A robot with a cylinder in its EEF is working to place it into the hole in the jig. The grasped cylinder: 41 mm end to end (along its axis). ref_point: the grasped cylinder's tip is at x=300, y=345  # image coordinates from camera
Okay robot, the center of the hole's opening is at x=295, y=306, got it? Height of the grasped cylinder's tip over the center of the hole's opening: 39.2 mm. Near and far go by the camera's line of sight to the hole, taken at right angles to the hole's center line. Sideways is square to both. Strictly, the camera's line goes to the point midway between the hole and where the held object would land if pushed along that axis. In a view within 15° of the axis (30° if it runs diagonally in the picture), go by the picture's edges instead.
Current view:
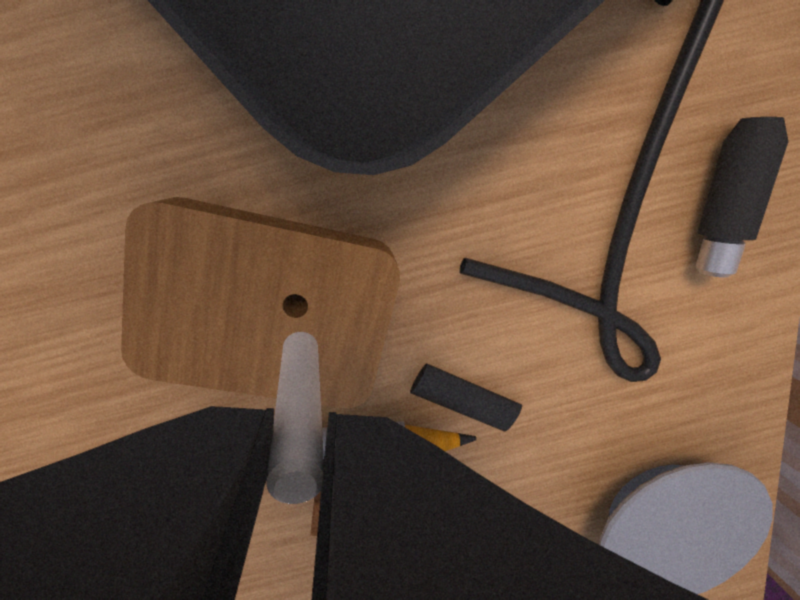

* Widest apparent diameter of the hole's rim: 26 px
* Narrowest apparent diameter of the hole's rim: 24 px
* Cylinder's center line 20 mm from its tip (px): x=298, y=395
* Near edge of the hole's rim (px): x=299, y=294
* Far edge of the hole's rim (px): x=291, y=317
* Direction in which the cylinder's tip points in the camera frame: [-0.19, -0.34, 0.92]
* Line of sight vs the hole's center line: 21°
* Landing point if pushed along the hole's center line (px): x=315, y=291

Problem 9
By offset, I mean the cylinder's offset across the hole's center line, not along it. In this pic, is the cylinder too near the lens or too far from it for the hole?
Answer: Too near

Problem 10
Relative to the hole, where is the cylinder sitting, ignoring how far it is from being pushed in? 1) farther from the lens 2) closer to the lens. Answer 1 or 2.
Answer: 2

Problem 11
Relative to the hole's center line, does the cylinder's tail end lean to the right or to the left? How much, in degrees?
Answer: 6° right

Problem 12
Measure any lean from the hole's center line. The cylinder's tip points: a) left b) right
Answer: a
